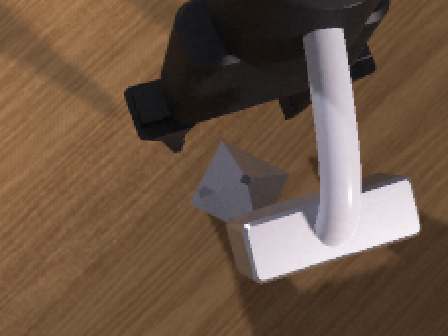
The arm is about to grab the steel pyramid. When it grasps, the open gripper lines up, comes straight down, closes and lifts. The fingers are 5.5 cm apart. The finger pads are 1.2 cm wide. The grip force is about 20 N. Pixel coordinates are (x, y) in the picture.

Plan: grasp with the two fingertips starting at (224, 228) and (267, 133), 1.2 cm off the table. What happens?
It slips out of the fingers as they lift.
